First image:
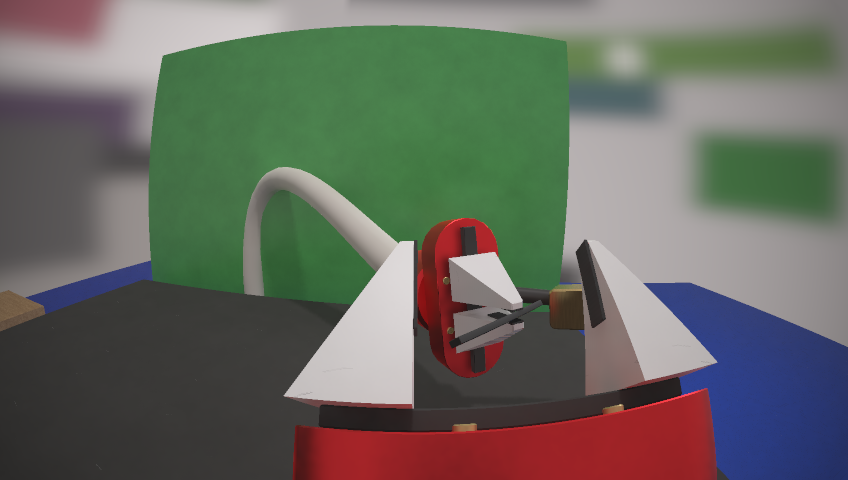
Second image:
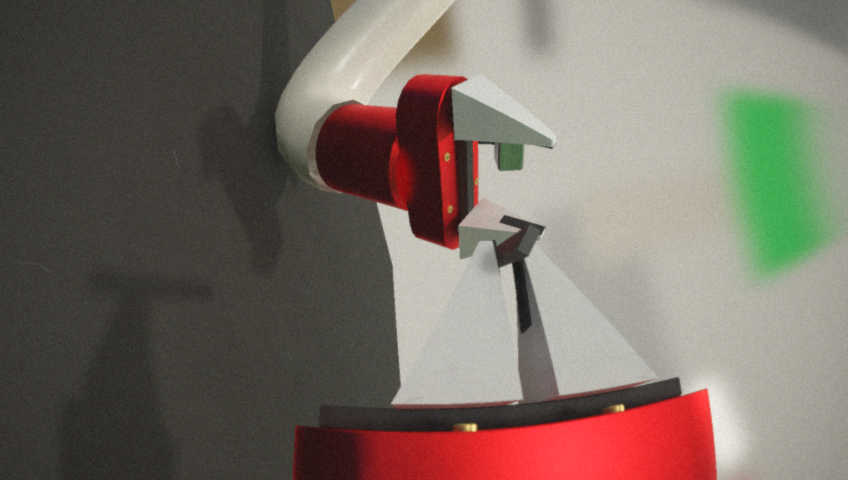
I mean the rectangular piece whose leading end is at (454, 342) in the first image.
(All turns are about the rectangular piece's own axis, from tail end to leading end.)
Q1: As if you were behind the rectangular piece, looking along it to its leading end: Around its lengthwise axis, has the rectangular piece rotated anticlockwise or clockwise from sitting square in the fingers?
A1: clockwise
